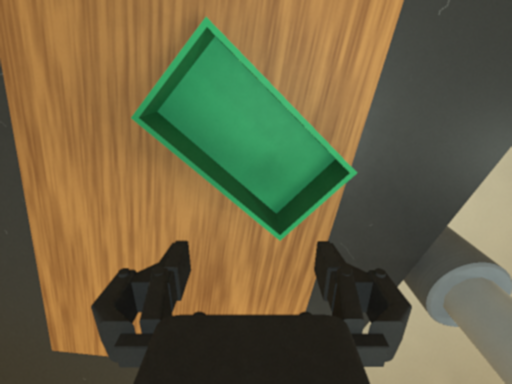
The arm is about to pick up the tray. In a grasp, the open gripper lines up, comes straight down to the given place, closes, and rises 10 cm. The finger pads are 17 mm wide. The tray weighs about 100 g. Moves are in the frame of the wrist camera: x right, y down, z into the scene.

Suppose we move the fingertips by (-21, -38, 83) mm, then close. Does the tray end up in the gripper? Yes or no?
Yes

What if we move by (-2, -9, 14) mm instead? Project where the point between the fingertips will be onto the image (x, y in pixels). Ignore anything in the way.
(249, 235)

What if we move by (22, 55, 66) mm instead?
(281, 305)

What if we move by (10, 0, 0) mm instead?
(270, 255)

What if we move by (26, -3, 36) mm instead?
(292, 239)
